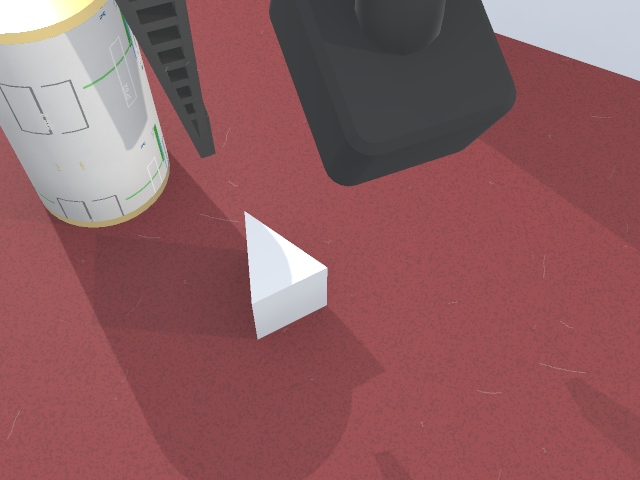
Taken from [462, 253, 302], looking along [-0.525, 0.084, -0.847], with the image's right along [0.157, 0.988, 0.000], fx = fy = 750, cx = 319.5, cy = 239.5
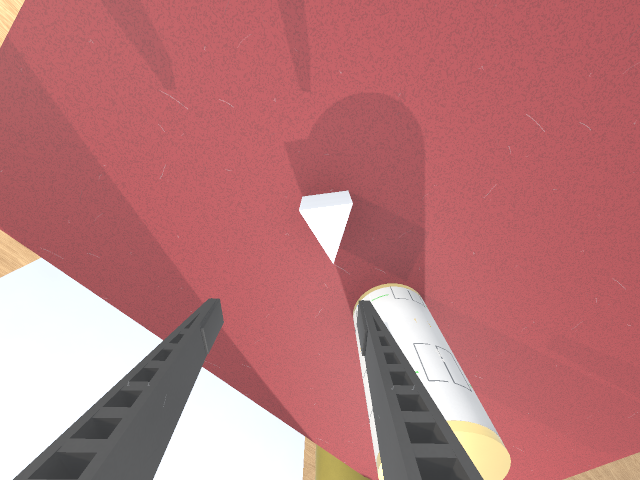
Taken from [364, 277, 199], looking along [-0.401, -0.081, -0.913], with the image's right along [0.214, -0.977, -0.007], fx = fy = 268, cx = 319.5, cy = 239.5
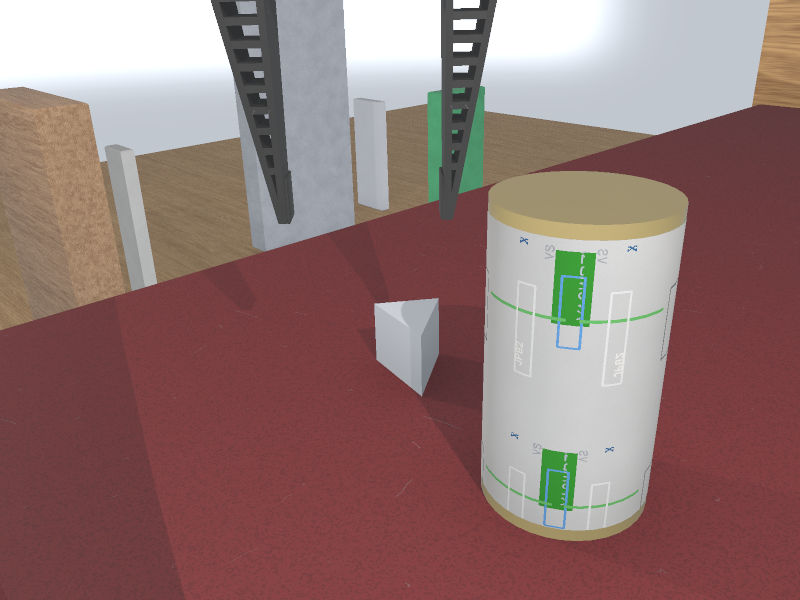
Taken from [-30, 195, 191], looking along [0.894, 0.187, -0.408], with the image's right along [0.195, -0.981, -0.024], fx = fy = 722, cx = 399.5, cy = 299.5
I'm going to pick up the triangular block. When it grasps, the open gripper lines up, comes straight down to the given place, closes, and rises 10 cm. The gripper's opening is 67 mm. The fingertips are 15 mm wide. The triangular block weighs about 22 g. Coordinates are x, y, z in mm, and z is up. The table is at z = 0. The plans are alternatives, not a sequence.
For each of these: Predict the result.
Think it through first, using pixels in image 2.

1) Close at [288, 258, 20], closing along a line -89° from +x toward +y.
Open fingertips: [278, 229] and [368, 245]
Their height above the table: 20 mm
Way in: clear.
The fingers overlap it by 14 mm from their tips.
Width at the pads: 18 mm
Once gripped, the pads press on it about 20° from head-on.
Weight: about 22 g
Center of mass: [327, 218], 14 mm horizontally from the middle of where it's gripped
The pads can hold that.
Answer: It's held firmly, and lifts cleanly.

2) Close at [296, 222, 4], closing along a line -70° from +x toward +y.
Open fingertips: [329, 234] and [415, 224]
Their height above the table: 4 mm
Way in: a finger hits the triangular block at [330, 259].
Answer: A finger hits the triangular block on the way in.

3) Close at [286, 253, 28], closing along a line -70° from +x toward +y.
Open fingertips: [285, 251] and [379, 240]
Their height above the table: 28 mm
Way in: clear.
The fingers overlap it by 6 mm from their tips.
Width at the pads: 14 mm
Once gripped, the pads press on it about 20° from head-on.
Weight: about 22 g
Center of mass: [327, 218], 16 mm horizontally from the middle of where it's gripped
The pads can hold that.
Answer: It's held firmly, and lifts cleanly.
